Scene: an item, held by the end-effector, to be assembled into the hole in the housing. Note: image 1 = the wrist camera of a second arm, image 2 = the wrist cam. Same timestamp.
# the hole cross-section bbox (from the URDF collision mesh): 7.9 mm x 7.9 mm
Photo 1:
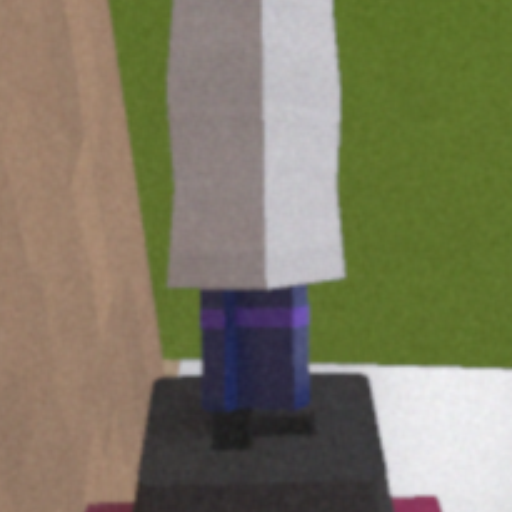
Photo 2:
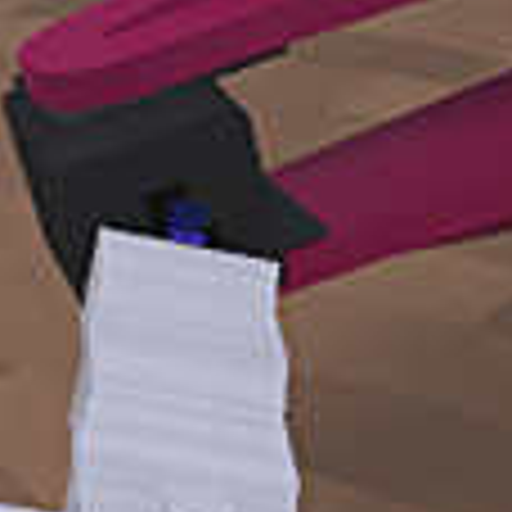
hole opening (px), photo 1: (262, 423)
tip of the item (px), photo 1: (261, 406)
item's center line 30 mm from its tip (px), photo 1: (256, 30)
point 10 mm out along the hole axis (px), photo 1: (260, 304)
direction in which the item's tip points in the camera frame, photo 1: [0.02, 0.99, -0.15]
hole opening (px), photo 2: (174, 229)
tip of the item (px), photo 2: (179, 235)
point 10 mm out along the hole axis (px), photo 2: (208, 274)
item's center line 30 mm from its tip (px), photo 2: (177, 427)
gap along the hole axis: 1.5 mm
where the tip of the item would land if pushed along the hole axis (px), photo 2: (174, 229)
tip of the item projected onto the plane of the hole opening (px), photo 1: (261, 424)
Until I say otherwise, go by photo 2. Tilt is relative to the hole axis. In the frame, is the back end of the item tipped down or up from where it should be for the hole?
down
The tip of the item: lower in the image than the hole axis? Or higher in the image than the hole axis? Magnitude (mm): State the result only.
0.0 mm
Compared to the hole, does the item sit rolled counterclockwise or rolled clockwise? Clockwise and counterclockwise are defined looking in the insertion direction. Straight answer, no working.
clockwise
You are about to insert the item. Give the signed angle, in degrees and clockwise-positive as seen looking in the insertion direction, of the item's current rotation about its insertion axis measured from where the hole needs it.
+26°
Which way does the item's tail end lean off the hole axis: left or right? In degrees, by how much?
left, 17 degrees
